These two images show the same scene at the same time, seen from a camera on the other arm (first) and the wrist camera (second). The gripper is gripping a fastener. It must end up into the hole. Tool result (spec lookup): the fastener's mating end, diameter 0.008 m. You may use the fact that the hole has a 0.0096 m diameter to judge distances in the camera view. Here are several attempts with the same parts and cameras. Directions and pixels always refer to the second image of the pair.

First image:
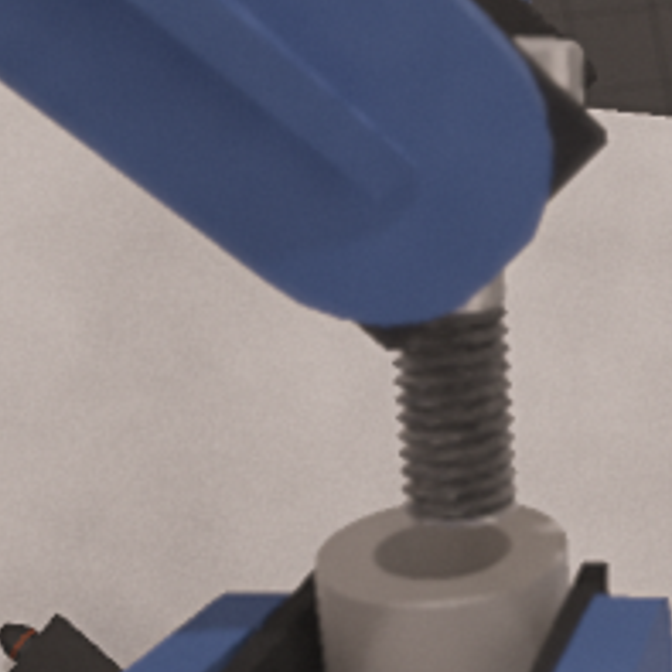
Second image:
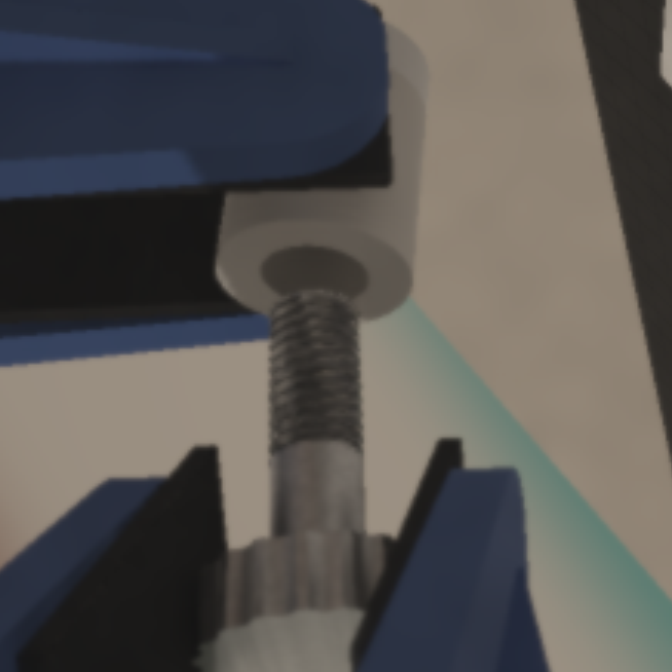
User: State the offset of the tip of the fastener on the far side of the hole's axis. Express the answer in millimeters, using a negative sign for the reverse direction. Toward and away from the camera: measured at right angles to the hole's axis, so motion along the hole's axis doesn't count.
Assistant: +1.4

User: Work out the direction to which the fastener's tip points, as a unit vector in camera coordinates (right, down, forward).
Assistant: [-0.13, -0.83, 0.55]

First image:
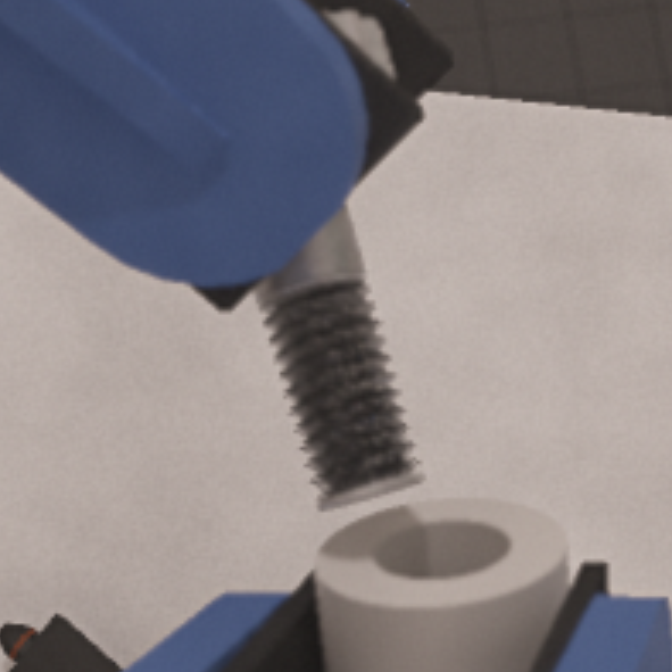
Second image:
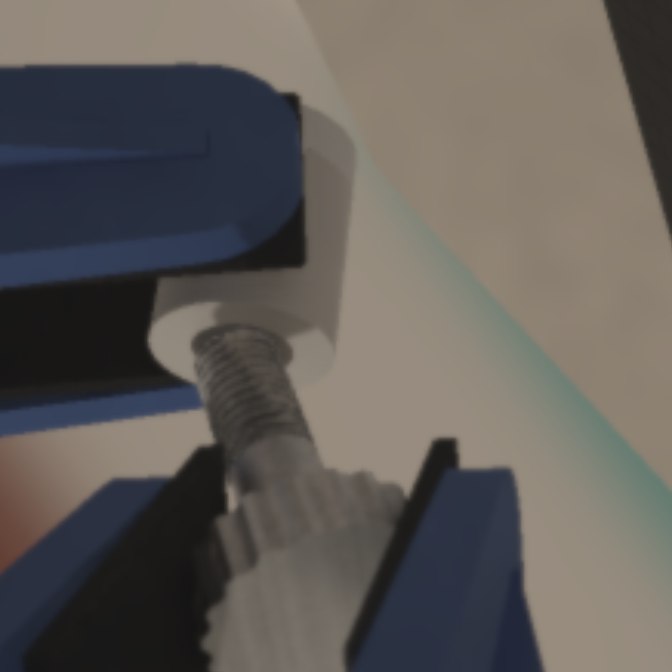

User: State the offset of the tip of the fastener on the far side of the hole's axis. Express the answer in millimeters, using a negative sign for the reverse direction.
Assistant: -4.7

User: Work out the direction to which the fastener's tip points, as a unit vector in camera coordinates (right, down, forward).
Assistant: [-0.40, -0.58, 0.71]

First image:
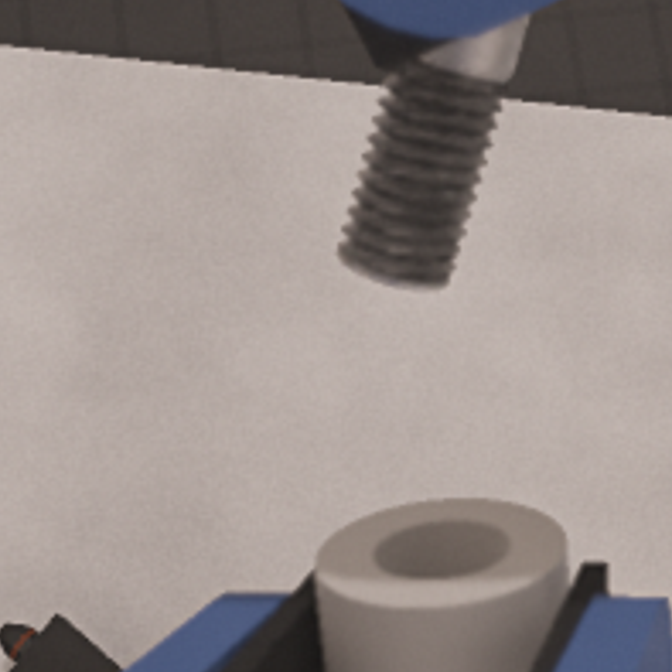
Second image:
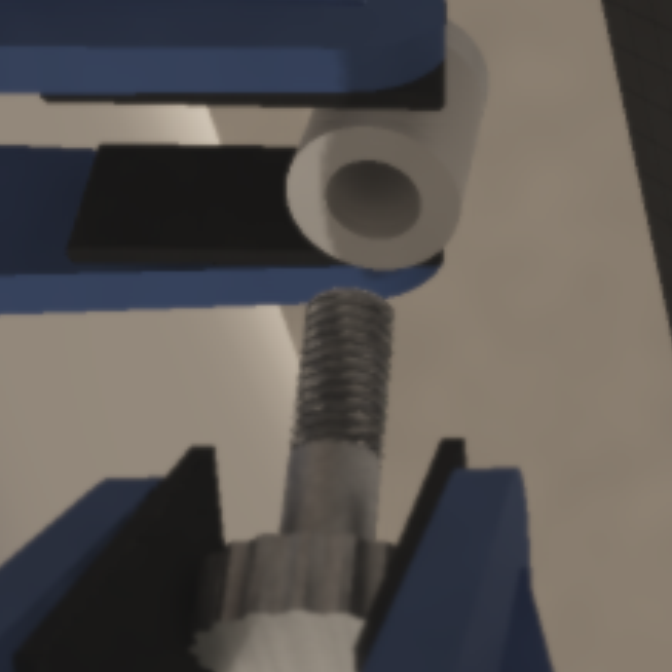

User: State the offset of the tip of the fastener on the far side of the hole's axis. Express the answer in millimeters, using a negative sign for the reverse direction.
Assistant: -2.6

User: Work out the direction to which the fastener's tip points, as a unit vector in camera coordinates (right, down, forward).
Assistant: [-0.01, -0.83, 0.55]

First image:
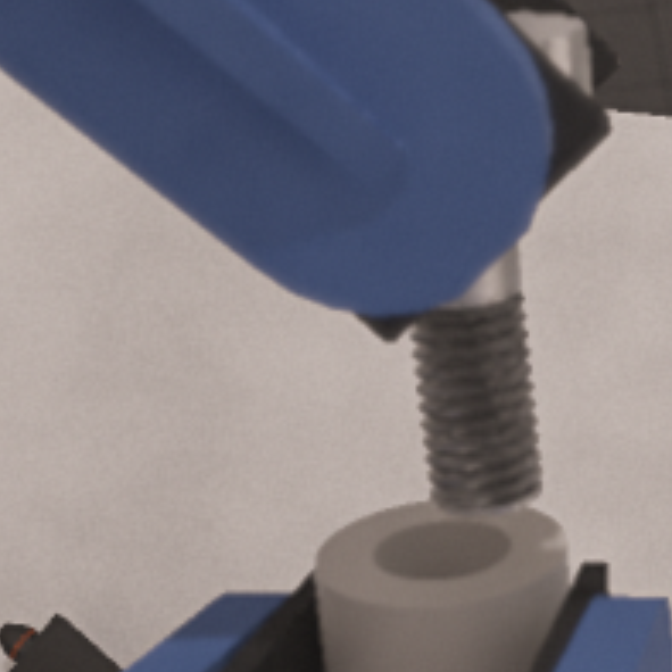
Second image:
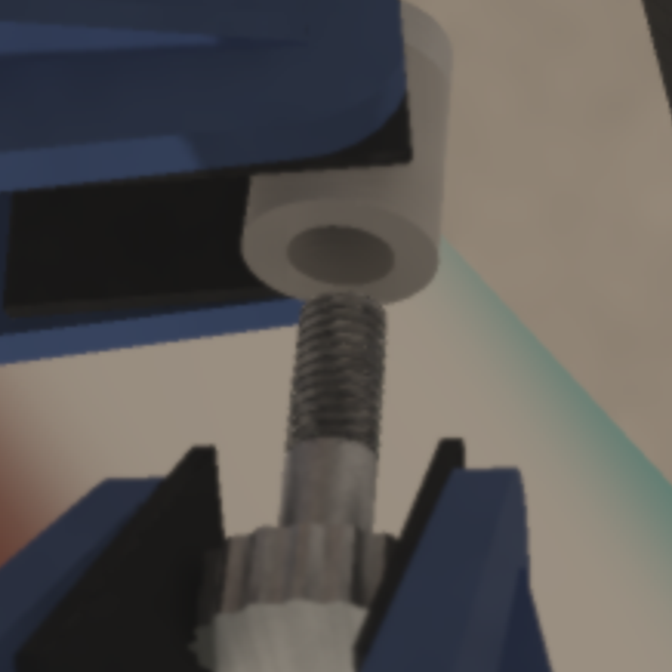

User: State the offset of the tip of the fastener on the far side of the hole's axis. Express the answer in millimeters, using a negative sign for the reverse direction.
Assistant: +3.3

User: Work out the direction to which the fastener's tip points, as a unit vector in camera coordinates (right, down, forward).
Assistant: [-0.04, -0.81, 0.59]

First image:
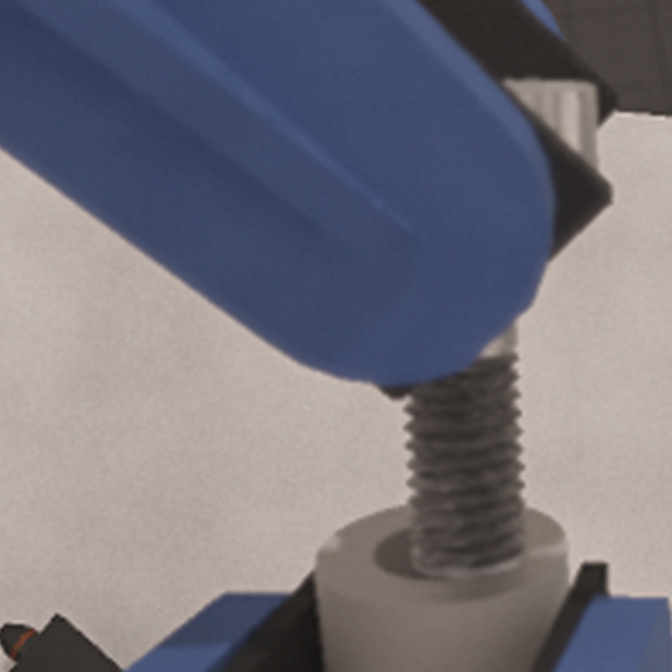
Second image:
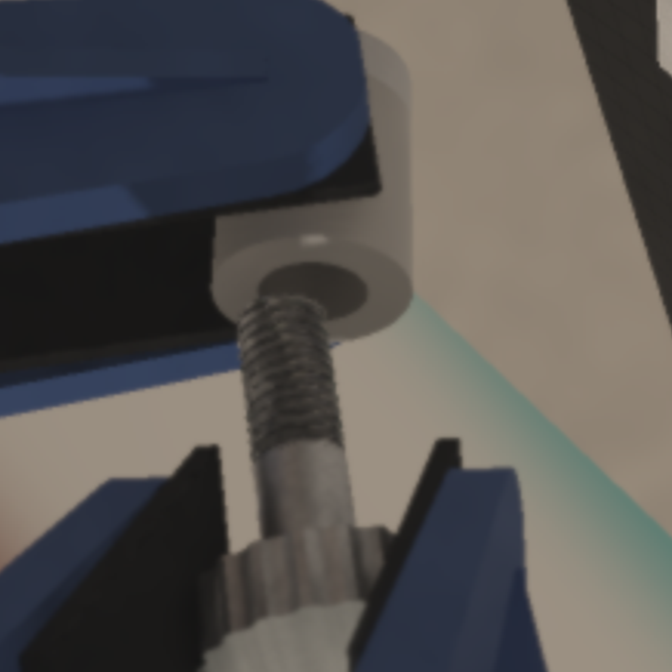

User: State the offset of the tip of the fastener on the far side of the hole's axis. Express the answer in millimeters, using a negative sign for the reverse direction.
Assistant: +3.0

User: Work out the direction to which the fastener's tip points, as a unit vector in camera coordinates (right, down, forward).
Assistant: [-0.23, -0.81, 0.54]
